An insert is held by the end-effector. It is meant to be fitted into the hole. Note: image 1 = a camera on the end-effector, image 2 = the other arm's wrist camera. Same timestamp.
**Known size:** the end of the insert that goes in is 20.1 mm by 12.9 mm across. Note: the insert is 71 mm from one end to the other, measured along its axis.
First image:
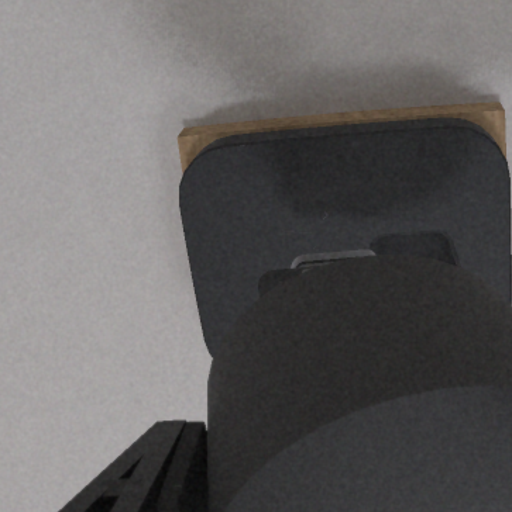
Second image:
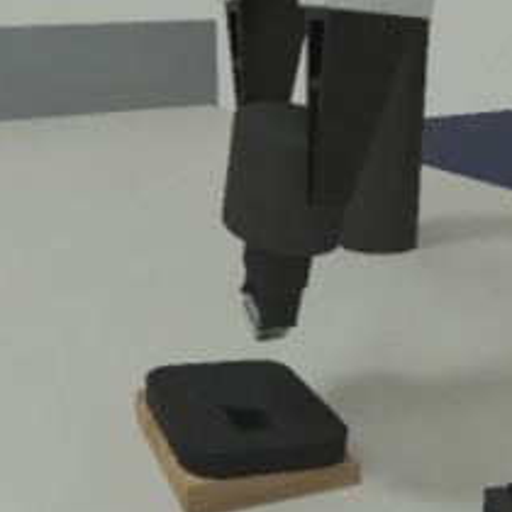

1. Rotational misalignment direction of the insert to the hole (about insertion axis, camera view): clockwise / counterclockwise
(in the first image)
clockwise
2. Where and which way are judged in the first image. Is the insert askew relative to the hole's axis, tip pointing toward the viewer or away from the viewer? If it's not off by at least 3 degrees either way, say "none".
none
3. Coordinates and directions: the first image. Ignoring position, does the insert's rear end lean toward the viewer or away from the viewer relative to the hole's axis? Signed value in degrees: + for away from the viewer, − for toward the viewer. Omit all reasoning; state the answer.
-1
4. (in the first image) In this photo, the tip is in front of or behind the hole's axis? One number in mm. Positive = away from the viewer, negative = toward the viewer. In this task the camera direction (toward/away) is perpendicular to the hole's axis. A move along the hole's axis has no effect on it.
-7.7
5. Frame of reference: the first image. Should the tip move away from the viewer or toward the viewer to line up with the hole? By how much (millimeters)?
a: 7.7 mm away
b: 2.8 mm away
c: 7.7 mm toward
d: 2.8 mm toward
a
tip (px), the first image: (334, 281)
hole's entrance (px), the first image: (412, 265)
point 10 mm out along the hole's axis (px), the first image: (415, 284)
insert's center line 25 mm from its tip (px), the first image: (358, 344)
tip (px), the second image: (265, 328)
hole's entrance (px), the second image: (251, 416)
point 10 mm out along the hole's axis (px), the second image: (253, 389)
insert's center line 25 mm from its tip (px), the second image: (276, 262)
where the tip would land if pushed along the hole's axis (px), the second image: (260, 396)
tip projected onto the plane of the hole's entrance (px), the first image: (339, 233)
